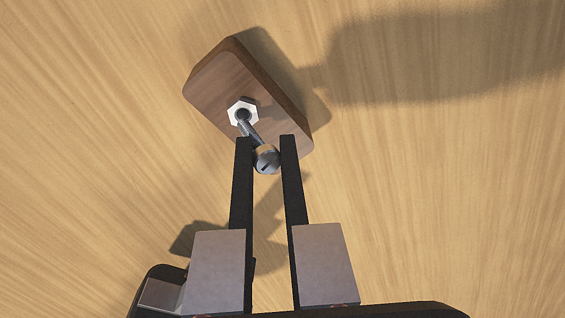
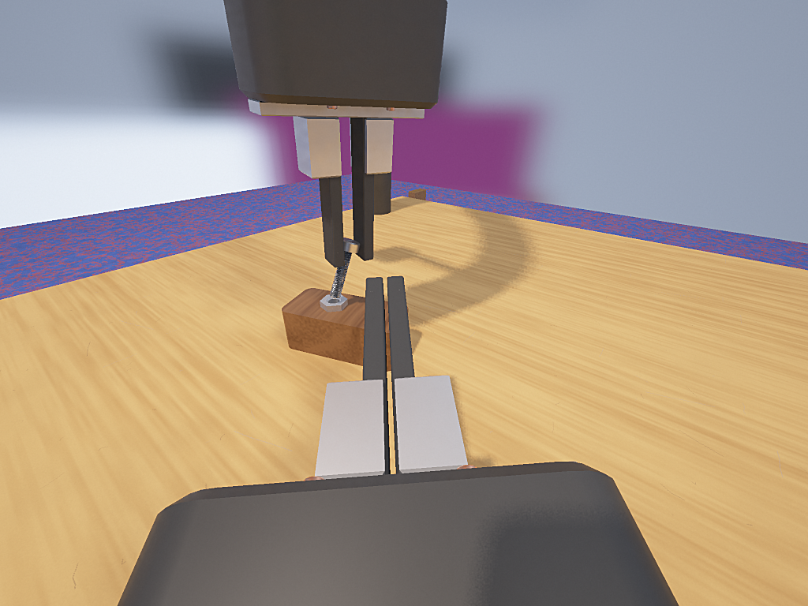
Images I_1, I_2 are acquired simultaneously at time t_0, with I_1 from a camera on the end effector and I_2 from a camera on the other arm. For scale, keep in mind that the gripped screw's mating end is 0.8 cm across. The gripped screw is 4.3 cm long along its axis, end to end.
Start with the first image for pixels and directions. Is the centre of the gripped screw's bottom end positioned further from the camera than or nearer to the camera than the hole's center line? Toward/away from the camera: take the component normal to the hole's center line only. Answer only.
further

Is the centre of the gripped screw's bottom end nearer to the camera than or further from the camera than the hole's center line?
further

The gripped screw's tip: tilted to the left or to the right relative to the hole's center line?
left
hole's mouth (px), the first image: (243,115)
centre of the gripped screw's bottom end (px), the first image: (242,123)
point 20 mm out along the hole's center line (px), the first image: (241,132)
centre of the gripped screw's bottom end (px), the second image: (334,296)
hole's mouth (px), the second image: (333,299)
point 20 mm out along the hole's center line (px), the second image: (331,275)
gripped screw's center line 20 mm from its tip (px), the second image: (341,271)
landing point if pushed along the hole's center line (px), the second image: (335,302)
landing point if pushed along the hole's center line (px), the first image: (243,120)
